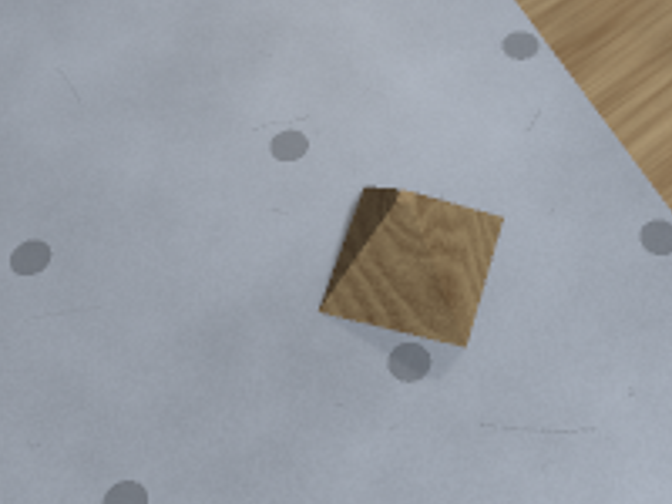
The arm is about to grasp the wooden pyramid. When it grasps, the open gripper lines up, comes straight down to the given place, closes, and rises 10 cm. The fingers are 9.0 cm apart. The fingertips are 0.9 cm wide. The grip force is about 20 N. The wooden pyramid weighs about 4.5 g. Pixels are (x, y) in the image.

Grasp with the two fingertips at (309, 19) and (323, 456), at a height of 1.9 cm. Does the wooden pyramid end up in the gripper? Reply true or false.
false
